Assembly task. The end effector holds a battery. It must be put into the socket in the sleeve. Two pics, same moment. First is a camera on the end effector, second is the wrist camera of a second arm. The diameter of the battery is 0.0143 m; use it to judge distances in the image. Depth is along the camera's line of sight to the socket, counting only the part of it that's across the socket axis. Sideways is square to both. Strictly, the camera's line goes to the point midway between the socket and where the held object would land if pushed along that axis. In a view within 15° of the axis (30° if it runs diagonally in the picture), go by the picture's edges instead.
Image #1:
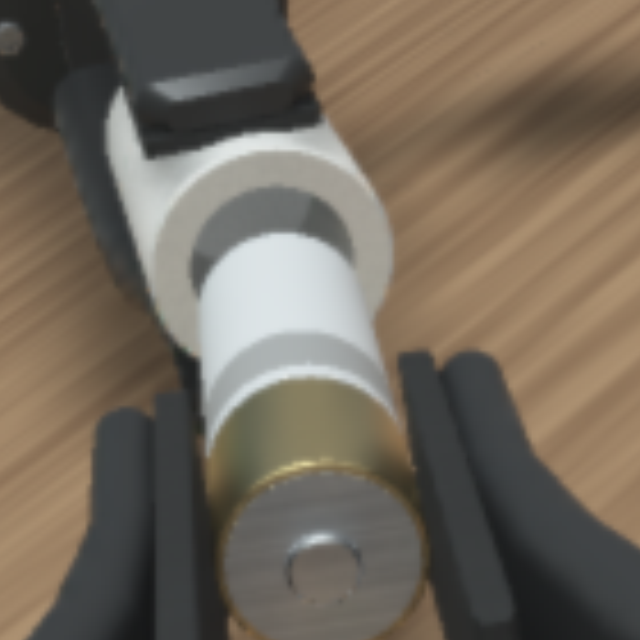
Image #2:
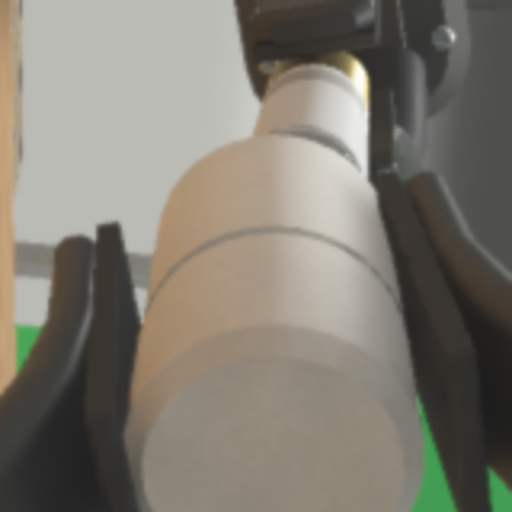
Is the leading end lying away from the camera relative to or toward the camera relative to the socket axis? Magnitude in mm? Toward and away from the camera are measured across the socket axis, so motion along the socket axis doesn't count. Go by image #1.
toward, 3.4 mm

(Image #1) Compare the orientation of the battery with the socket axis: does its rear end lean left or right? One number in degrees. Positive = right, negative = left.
-4.8

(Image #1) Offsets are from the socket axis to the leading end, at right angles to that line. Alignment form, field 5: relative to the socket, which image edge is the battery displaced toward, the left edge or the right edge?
Left edge

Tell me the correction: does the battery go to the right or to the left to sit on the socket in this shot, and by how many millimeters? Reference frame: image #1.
To the right, 1.0 millimeters

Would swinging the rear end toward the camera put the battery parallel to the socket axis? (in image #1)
no

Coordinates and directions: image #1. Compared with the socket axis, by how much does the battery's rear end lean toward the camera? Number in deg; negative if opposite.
4.2
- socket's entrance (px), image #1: (272, 265)
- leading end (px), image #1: (282, 312)
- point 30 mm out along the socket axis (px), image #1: (330, 389)
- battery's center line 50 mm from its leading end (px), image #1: (323, 563)
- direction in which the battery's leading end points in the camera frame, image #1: [0.01, -0.35, 0.94]
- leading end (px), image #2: (301, 187)
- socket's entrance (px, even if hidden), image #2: (272, 243)
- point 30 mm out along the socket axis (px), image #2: (272, 144)
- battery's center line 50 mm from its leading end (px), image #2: (318, 92)
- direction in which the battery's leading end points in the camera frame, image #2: [-0.13, 0.30, -0.95]
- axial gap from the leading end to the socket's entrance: 19.2 mm
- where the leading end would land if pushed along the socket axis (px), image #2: (305, 254)
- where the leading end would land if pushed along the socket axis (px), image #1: (248, 238)

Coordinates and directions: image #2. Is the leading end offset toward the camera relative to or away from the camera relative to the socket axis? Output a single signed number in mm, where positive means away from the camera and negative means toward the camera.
1.4

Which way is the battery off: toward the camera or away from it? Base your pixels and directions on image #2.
Away from the camera, 1.4 mm.
